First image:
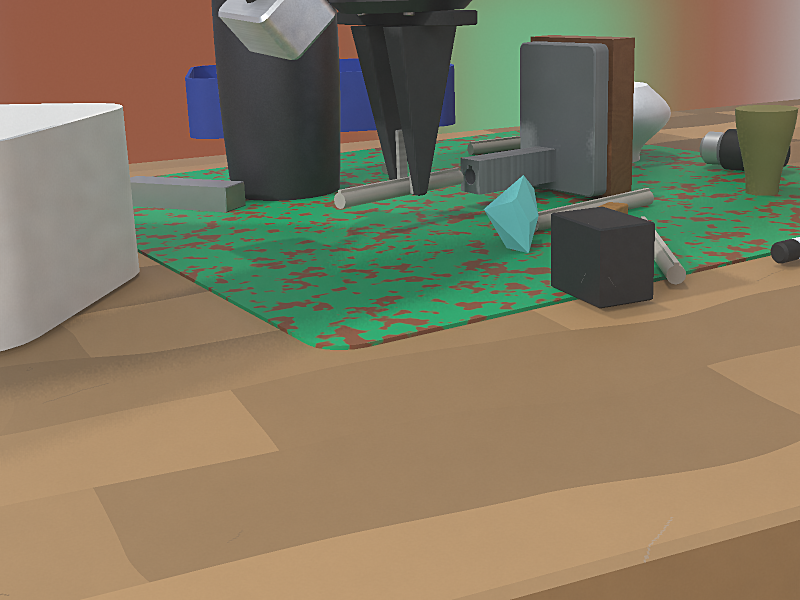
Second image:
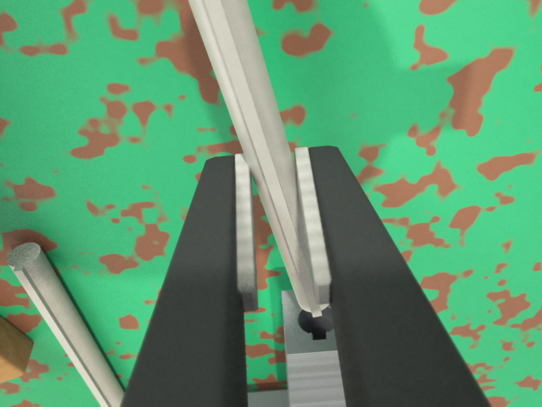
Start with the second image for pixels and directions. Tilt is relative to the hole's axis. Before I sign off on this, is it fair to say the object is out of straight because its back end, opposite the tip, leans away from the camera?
No
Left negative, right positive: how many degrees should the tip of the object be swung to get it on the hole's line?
-10.9°
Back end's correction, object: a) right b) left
a
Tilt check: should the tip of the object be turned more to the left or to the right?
left
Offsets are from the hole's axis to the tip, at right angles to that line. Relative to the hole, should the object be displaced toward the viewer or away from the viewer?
Away from the viewer
